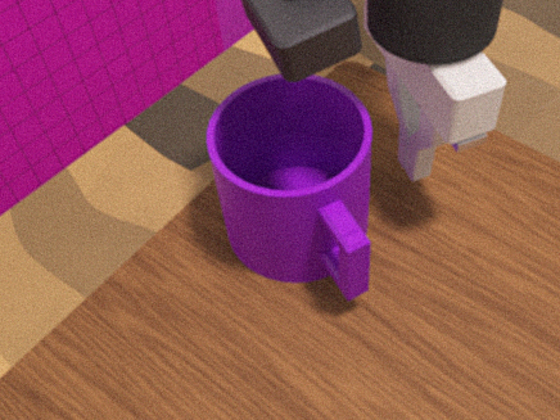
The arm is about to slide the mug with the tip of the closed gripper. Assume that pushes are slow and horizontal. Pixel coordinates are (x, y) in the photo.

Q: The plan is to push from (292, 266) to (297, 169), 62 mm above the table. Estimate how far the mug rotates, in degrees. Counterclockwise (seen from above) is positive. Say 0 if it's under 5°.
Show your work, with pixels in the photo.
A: In the photo, it goes mostly up.
The center of mass is at (299, 194). Projected to the push's height, it's at (296, 159).
The push's line passes through the center of mass.
Pushing up, through the center of mass, slides it with almost no turn.
Answer: 0
